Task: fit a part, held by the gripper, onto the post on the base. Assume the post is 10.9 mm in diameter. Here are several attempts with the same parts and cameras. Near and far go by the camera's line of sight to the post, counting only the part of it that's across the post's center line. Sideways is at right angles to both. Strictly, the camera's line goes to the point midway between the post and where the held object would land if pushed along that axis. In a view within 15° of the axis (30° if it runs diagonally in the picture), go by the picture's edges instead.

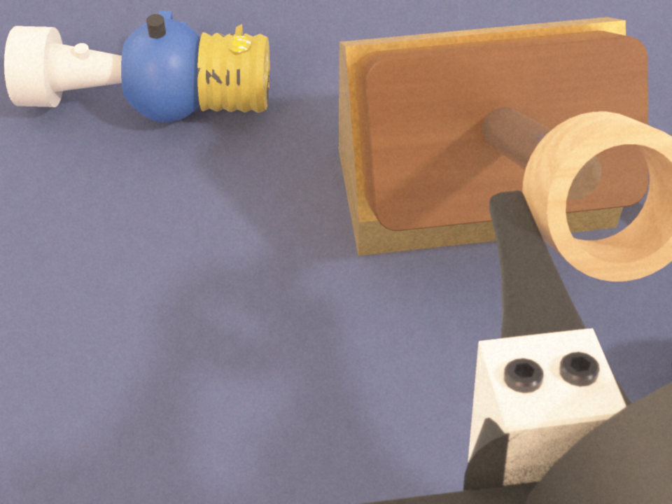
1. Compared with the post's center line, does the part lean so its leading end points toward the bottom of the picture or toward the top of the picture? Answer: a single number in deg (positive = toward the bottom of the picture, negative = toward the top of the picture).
0
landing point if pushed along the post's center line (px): x=575, y=173
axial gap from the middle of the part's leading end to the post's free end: 11.9 mm

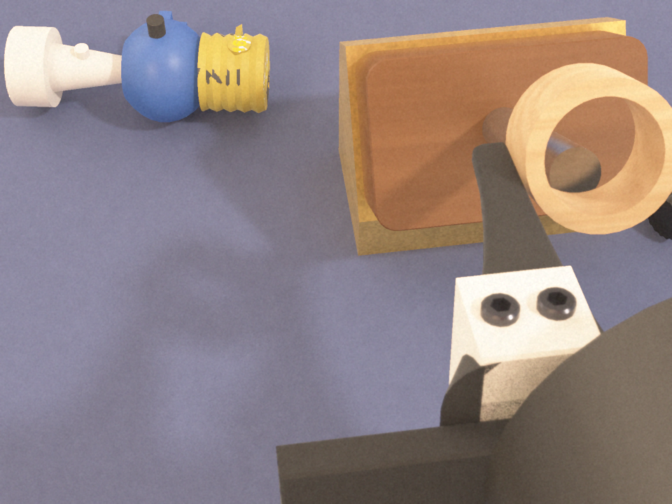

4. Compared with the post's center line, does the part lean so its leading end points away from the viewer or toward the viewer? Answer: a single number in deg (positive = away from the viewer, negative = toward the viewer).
1
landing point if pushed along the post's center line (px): x=563, y=129
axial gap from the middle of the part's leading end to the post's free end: 9.9 mm

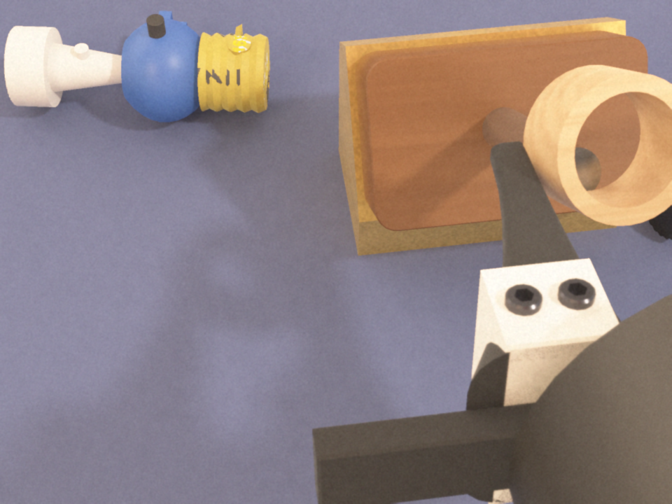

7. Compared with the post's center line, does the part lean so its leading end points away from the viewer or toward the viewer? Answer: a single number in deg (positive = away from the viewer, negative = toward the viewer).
-6
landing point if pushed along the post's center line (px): x=587, y=135
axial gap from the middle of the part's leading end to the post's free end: 1.8 mm

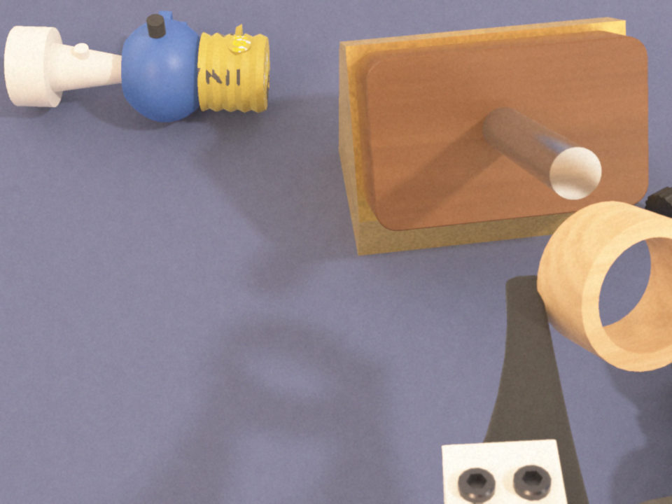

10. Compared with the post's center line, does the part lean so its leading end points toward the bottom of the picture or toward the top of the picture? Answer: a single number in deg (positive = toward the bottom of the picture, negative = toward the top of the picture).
1
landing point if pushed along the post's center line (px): x=578, y=253
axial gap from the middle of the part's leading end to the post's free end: 14.8 mm

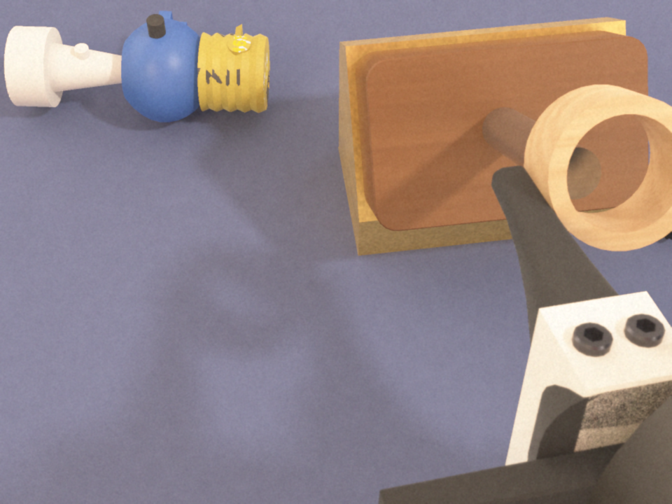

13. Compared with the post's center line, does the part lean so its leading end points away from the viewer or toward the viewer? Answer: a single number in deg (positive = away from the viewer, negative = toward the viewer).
0
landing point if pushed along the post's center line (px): x=582, y=150
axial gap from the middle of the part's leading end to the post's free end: 8.4 mm

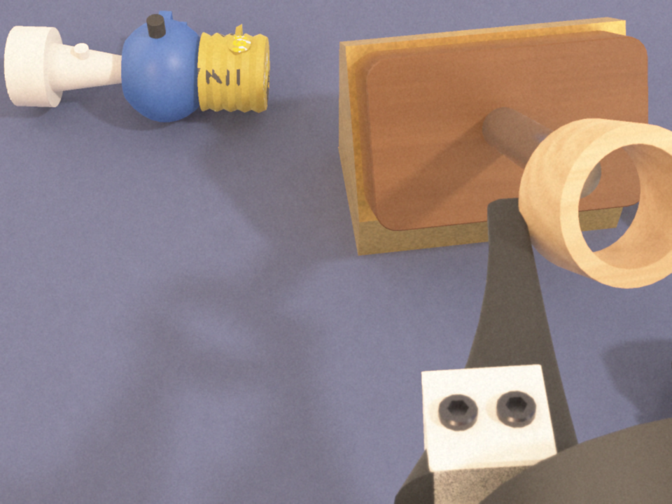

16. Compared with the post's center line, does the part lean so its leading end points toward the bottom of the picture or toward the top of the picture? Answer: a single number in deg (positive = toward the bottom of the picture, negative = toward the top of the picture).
5
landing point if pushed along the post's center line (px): x=558, y=175
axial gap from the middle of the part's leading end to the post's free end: 18.7 mm

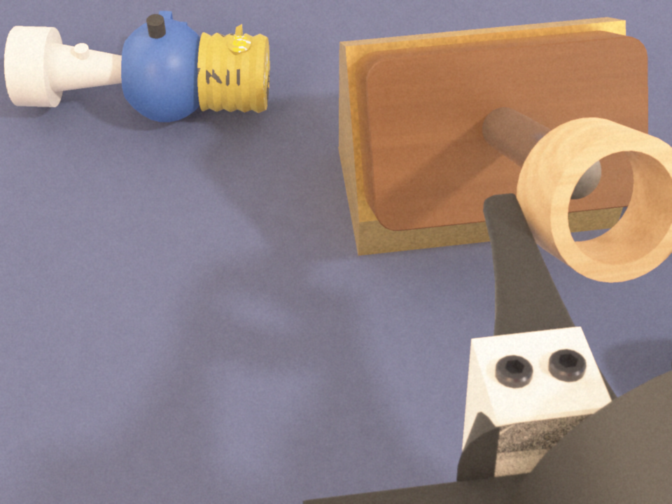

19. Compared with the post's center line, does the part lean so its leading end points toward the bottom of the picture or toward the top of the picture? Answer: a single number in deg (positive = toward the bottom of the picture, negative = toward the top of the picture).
-1
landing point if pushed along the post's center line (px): x=576, y=183
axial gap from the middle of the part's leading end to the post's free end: 4.7 mm

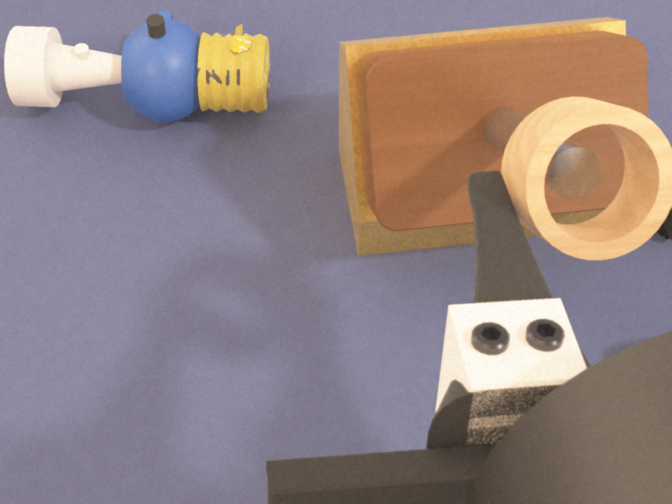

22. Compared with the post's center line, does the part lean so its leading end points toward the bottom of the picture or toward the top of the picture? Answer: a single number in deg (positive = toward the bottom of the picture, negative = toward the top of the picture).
2
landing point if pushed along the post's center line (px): x=561, y=163
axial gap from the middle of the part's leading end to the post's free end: 6.4 mm
